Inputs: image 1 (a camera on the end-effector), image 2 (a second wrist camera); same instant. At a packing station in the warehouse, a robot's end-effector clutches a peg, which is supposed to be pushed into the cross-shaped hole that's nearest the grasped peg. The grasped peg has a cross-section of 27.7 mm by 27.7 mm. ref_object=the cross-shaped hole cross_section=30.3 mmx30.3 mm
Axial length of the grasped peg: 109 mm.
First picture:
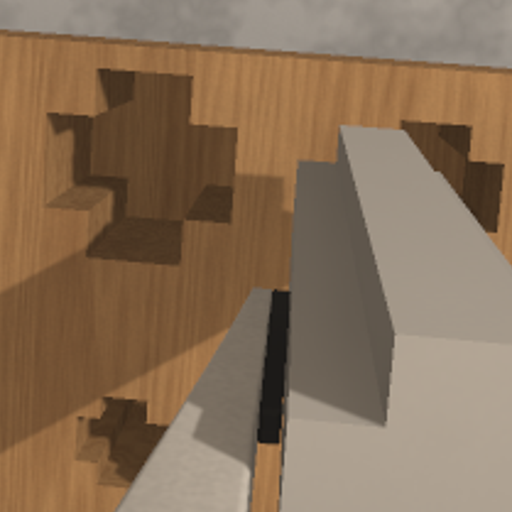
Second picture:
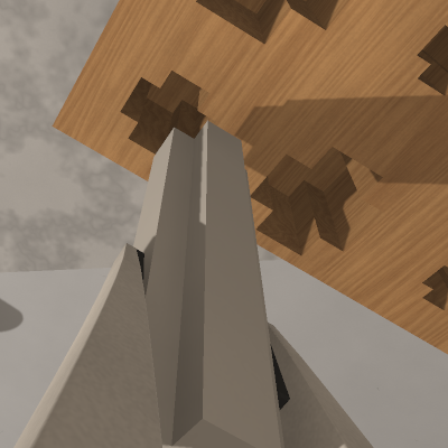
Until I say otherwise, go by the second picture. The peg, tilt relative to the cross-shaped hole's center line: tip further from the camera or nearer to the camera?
further

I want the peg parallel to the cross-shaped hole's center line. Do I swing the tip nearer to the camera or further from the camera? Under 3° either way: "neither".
neither

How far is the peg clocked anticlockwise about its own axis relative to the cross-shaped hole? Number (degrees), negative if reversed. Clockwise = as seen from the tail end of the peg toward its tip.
0

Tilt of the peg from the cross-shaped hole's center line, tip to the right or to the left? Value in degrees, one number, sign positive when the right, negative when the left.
-1

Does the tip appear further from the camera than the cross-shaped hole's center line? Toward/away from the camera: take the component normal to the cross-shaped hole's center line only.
yes

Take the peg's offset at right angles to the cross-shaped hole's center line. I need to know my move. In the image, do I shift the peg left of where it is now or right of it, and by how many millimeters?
Left of it, 13.2 mm

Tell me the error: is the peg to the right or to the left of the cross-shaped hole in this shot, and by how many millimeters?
To the right, 13.2 millimeters
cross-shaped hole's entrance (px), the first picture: x=429, y=192
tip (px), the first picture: x=365, y=196
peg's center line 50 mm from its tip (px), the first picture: x=389, y=275
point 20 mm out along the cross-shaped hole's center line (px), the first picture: x=443, y=211
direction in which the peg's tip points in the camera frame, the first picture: [0.06, -0.14, 0.99]
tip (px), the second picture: x=199, y=163
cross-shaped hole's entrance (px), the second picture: x=167, y=116
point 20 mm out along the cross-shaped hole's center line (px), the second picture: x=161, y=140
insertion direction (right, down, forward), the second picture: [0.19, -0.49, 0.85]
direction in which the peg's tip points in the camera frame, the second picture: [0.18, -0.46, 0.87]
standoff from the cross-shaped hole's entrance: 17.7 mm
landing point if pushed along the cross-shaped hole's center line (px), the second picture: x=201, y=140
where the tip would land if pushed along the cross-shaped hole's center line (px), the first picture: x=360, y=181

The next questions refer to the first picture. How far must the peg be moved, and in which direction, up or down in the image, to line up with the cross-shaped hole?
2.3 mm down

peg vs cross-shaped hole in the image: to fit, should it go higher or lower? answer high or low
low

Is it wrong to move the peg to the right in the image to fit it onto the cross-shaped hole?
No

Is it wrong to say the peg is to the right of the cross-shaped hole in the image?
Yes
